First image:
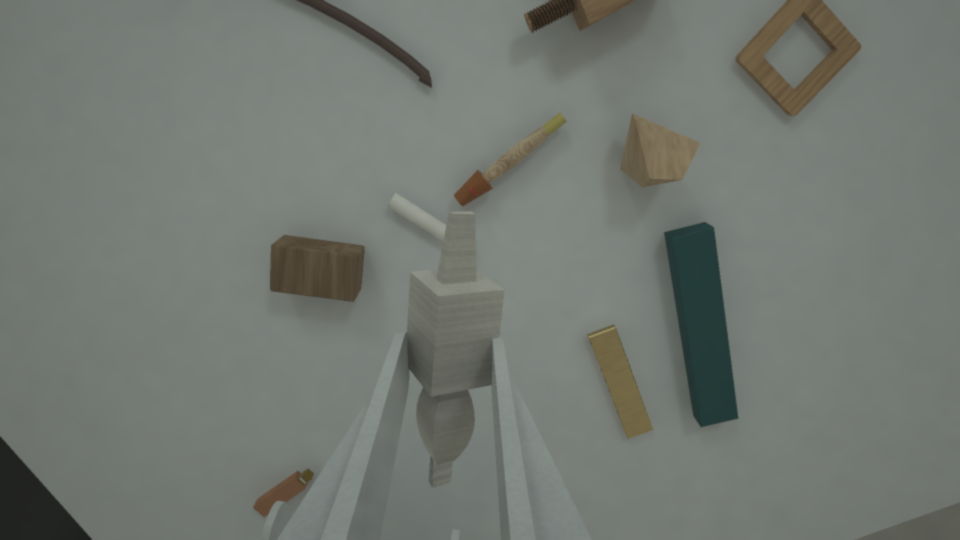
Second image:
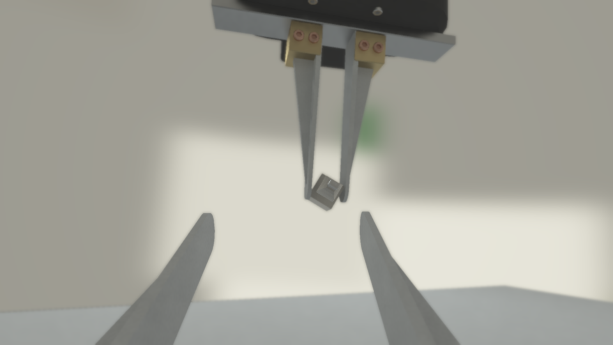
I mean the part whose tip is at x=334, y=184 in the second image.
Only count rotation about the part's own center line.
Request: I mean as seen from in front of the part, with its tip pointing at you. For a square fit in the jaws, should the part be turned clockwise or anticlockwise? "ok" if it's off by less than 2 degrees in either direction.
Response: anticlockwise

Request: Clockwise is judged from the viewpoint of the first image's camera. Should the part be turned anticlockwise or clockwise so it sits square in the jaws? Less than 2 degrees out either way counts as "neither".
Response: clockwise

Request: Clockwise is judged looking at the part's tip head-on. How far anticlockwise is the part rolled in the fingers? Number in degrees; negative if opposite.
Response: -27
